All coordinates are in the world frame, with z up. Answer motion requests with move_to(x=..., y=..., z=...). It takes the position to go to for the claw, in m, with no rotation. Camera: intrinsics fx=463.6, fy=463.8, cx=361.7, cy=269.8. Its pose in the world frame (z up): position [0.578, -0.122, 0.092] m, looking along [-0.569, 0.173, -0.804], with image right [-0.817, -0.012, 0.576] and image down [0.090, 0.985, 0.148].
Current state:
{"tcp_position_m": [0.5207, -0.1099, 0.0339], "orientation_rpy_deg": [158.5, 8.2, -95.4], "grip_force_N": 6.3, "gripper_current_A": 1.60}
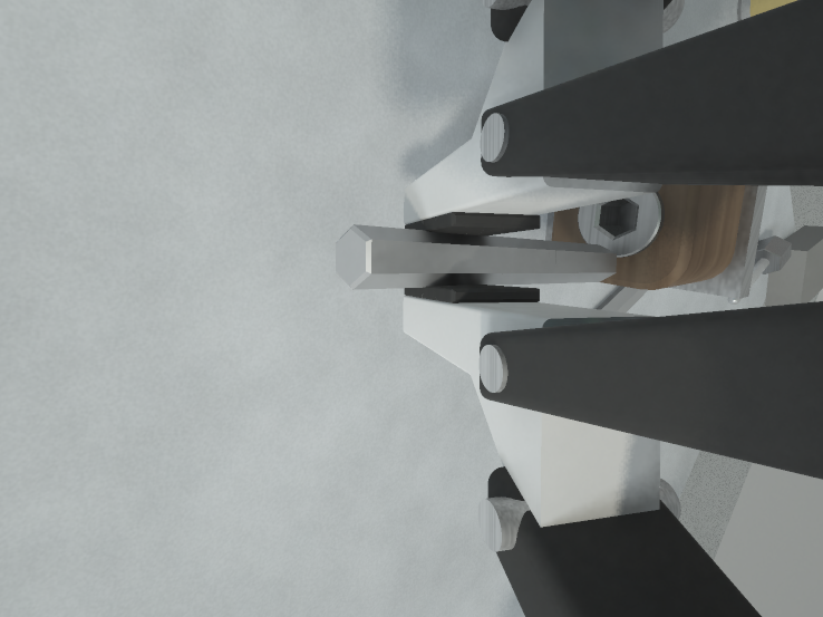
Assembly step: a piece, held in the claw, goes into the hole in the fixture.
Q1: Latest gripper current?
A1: 1.60 A
